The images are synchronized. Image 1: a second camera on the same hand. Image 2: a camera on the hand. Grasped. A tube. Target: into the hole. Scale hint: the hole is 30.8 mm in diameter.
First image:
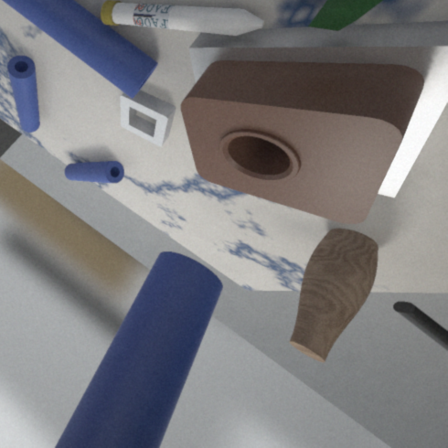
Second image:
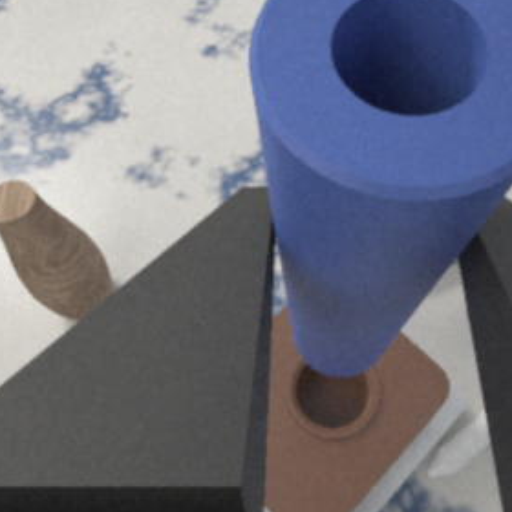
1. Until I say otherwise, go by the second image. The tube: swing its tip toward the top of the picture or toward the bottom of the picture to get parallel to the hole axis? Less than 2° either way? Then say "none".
down

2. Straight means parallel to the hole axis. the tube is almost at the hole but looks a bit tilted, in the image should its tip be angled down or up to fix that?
its tip should be angled down.
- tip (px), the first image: (188, 271)
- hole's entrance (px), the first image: (255, 158)
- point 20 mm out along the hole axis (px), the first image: (238, 187)
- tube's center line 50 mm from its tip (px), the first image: (137, 380)
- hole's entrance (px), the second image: (332, 388)
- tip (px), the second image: (340, 326)
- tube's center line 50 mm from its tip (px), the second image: (350, 286)
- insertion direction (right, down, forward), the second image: [0.00, 0.54, 0.84]
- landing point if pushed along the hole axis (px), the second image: (332, 388)
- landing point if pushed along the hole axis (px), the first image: (254, 158)
